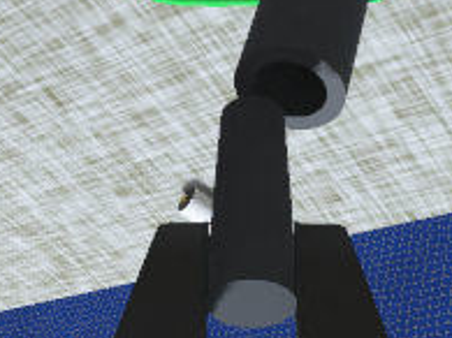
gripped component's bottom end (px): [252, 117]
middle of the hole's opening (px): [289, 89]
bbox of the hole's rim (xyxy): [251, 61, 327, 117]
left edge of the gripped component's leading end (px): [221, 113]
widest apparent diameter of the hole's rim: 77 px
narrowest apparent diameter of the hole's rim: 54 px
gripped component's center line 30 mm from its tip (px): [251, 276]
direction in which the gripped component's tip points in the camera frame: [0.01, -0.77, 0.64]
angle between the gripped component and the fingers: 0°
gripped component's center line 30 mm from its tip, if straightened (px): [204, 269]
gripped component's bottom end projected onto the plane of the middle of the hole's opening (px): [257, 102]
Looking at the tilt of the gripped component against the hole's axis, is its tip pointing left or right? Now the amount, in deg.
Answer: left, 12°
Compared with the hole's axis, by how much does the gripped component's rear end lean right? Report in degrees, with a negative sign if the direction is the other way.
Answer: 12
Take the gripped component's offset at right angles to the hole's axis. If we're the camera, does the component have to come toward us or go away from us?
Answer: toward us
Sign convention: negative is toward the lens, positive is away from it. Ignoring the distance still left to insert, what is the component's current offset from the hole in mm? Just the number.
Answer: 4.9
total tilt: 13°
